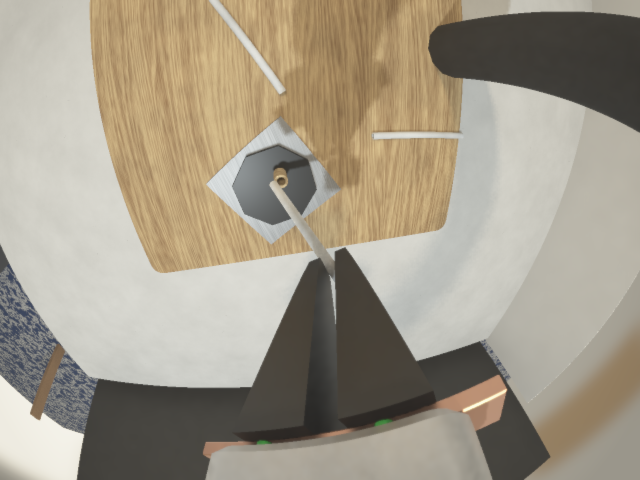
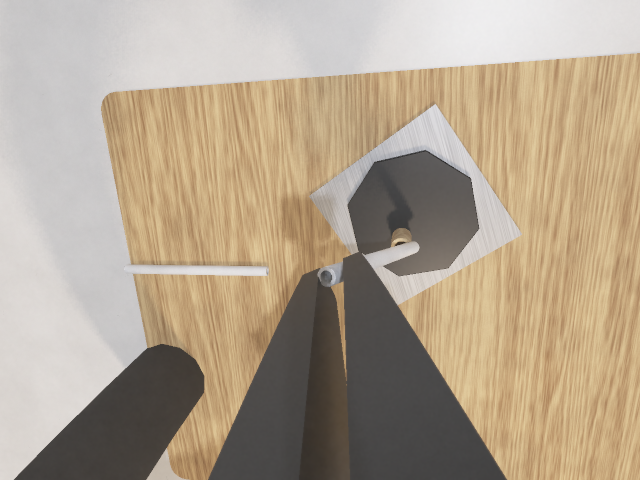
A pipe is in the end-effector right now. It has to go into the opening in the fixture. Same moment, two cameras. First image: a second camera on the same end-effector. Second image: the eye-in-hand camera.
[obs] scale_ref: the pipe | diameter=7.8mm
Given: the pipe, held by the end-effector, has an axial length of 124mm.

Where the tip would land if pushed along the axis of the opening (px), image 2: [413, 246]
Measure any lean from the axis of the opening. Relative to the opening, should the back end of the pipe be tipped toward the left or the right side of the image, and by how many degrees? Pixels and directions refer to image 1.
Toward the left side, 16 degrees
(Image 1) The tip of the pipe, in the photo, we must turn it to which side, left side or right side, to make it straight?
right
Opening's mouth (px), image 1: [281, 181]
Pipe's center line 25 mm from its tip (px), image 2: [401, 251]
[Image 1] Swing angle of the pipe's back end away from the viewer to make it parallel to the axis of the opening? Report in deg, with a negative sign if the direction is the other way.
-13
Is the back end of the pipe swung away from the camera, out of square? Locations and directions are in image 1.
Yes
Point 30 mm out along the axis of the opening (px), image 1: [283, 193]
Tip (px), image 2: [413, 247]
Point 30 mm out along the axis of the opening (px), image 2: [400, 264]
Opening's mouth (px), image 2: [401, 247]
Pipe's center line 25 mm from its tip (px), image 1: [283, 197]
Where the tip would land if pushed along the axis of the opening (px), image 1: [273, 183]
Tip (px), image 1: [273, 184]
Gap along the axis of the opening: 1.5 mm
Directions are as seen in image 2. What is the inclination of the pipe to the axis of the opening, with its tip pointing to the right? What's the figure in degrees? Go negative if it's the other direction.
16
